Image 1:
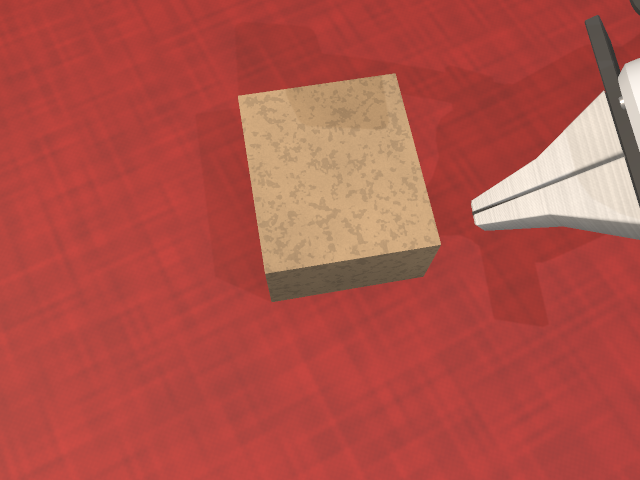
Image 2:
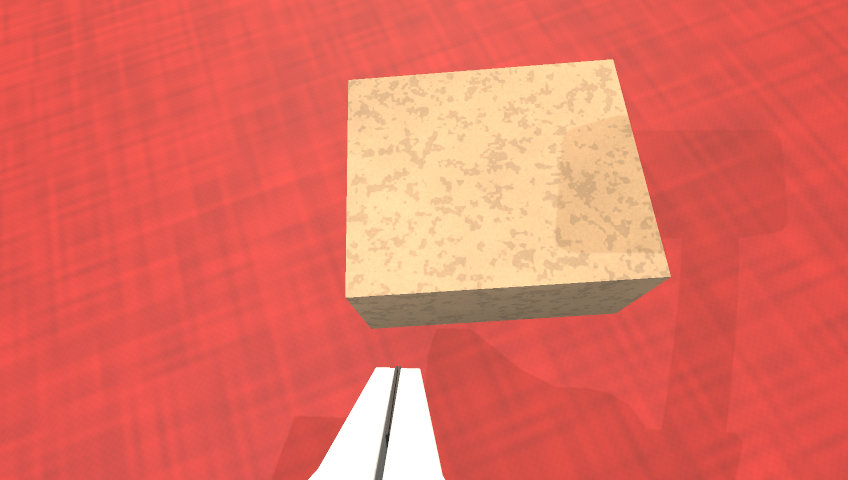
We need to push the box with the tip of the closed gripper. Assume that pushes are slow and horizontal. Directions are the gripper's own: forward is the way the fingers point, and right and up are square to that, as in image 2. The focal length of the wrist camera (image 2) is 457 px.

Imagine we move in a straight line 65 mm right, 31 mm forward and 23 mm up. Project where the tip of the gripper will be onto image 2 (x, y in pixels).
(623, 250)

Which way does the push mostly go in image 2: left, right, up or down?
right

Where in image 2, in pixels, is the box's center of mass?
(486, 200)

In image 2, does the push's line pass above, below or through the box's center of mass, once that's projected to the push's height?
Below it

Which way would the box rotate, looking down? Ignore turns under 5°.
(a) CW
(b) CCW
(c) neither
b

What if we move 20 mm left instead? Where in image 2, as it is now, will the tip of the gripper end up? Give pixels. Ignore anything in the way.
(328, 375)

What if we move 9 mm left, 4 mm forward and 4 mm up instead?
(366, 355)

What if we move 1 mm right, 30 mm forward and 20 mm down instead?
(412, 351)
